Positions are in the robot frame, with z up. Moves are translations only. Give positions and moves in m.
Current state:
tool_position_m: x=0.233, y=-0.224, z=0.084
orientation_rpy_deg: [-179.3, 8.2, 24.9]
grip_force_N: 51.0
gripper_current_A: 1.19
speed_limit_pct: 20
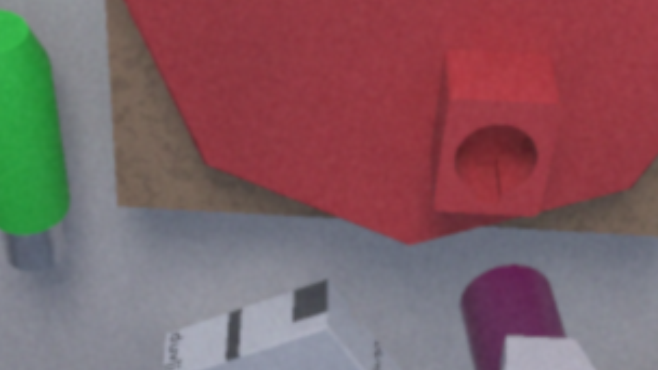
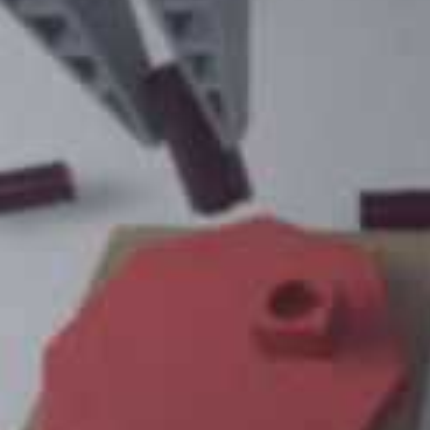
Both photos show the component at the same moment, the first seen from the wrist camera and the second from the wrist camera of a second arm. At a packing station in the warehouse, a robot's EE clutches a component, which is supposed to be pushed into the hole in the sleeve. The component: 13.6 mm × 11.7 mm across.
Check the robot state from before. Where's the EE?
x=0.233, y=-0.224, z=0.084
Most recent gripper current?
1.19 A
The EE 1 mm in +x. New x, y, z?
x=0.234, y=-0.224, z=0.084
